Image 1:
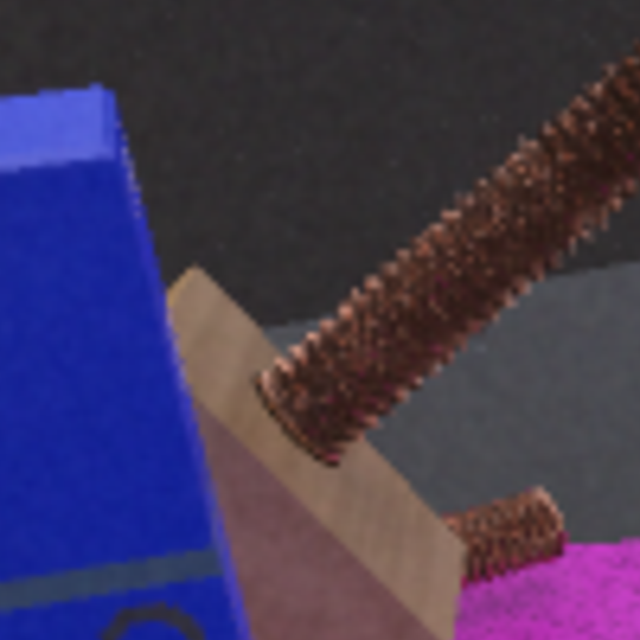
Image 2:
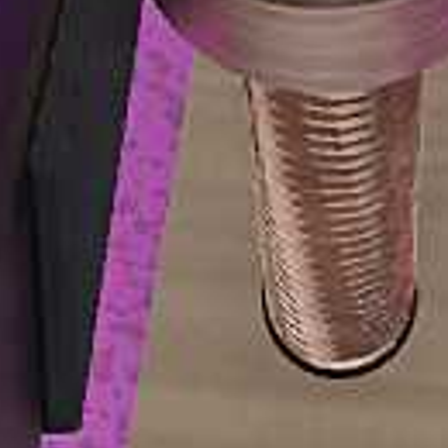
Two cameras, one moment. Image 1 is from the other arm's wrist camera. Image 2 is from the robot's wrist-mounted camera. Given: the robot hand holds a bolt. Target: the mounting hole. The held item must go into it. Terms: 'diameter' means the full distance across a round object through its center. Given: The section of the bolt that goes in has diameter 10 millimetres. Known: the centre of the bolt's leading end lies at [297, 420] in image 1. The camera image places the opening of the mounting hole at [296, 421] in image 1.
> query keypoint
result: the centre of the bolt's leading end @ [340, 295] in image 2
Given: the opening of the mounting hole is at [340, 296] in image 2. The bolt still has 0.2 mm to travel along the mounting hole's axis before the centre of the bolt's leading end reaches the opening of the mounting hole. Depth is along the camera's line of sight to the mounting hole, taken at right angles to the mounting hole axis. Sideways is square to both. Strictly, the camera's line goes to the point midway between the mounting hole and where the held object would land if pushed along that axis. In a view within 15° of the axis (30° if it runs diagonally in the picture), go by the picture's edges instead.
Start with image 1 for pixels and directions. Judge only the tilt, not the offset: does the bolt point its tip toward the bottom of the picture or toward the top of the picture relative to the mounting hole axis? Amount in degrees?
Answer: 0°
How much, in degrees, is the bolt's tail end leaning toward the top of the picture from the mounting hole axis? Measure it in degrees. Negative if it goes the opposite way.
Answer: 0
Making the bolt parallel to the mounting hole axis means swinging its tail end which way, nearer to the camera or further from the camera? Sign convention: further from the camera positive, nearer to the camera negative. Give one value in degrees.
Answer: 0
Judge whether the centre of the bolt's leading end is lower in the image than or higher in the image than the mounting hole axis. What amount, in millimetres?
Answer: 0 mm
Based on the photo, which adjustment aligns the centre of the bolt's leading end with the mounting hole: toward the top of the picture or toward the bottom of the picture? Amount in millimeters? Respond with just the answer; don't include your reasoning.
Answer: 0 mm
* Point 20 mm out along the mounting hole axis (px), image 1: [456, 278]
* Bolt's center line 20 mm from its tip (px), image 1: [457, 277]
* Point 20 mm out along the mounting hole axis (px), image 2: [337, 185]
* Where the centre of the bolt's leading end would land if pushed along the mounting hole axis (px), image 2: [340, 296]
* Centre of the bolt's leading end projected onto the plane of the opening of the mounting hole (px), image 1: [296, 421]
